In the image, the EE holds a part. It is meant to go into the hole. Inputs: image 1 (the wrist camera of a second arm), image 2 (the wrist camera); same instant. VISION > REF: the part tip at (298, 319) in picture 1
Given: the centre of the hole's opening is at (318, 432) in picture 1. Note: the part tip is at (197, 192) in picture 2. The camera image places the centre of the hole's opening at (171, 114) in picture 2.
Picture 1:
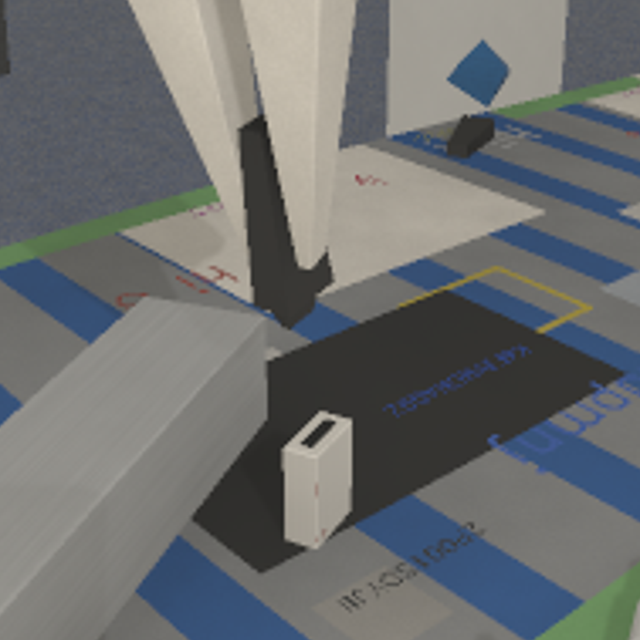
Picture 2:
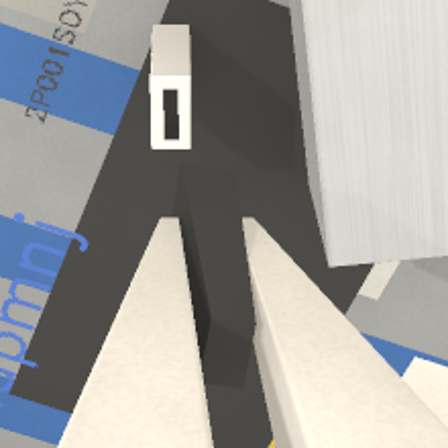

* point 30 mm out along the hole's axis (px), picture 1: (319, 305)
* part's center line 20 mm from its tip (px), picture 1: (284, 233)
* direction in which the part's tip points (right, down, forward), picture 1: [0.12, 0.79, 0.59]
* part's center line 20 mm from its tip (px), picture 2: (208, 253)
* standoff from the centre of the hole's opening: 25.8 mm
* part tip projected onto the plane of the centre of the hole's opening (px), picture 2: (194, 114)
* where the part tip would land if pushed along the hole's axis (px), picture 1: (299, 427)

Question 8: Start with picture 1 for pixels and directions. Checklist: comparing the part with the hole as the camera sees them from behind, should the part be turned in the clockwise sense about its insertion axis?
No

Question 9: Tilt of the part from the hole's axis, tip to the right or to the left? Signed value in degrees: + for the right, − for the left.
8

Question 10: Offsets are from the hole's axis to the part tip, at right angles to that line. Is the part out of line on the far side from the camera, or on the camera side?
On the far side from the camera, 2.1 mm.

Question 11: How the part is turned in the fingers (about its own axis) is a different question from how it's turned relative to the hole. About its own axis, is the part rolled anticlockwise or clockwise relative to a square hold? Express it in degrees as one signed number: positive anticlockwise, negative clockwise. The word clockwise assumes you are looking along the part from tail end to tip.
-10

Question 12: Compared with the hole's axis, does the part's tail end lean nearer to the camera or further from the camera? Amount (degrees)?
7 deg nearer

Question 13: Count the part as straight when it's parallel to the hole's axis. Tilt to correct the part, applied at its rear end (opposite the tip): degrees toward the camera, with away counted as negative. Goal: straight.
-7°

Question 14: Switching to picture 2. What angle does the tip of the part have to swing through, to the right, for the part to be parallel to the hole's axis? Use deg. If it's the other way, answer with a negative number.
3

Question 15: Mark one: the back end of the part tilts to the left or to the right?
right
